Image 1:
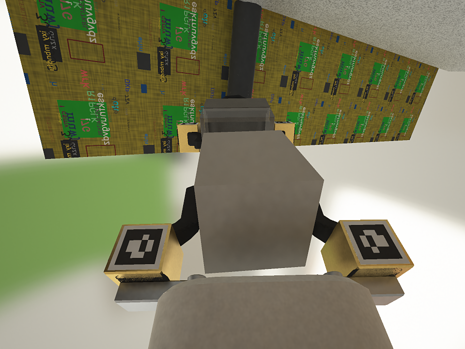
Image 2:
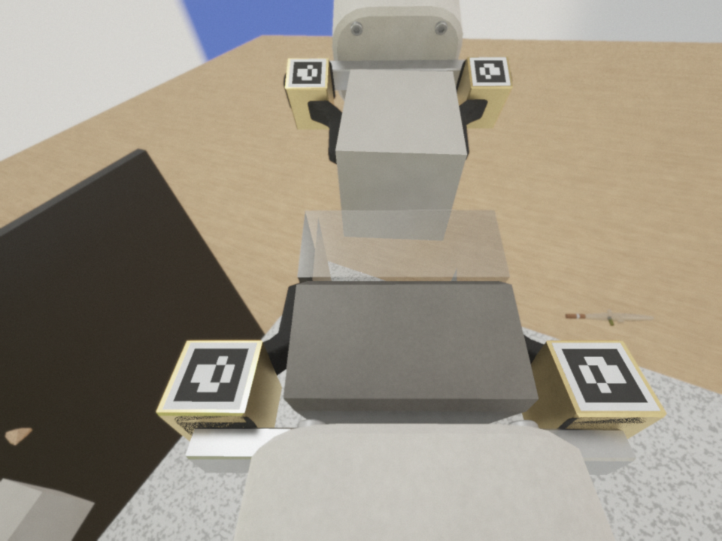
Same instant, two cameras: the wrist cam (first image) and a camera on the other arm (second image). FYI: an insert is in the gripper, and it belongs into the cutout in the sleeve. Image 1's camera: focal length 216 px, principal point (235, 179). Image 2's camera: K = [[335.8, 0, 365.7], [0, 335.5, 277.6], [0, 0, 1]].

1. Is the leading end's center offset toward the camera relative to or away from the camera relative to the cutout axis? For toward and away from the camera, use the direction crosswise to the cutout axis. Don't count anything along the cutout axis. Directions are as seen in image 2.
Away
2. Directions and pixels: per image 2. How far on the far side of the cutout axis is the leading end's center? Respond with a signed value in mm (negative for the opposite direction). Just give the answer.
4.7
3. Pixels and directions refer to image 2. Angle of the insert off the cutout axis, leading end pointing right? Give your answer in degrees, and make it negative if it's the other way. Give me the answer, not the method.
-2.8
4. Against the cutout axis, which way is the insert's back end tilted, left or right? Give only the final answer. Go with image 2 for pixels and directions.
Right
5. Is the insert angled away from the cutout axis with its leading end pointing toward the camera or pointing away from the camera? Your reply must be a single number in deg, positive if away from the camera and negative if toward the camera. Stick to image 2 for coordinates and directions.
-5.4
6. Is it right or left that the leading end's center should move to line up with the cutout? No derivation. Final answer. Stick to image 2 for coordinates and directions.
Left
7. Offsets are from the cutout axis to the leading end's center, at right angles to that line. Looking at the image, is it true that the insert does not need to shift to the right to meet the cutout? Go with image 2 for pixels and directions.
Yes
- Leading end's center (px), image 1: (242, 166)
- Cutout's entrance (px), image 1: (237, 151)
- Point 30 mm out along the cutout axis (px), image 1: (238, 175)
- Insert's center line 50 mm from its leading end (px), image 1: (256, 224)
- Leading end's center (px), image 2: (396, 201)
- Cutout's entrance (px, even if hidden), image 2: (393, 259)
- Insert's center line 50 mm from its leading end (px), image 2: (397, 124)
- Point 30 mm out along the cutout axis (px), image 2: (390, 188)
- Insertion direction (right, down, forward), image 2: [0.00, 0.88, -0.48]
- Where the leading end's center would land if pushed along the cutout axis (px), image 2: (399, 266)
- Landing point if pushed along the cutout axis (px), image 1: (240, 145)
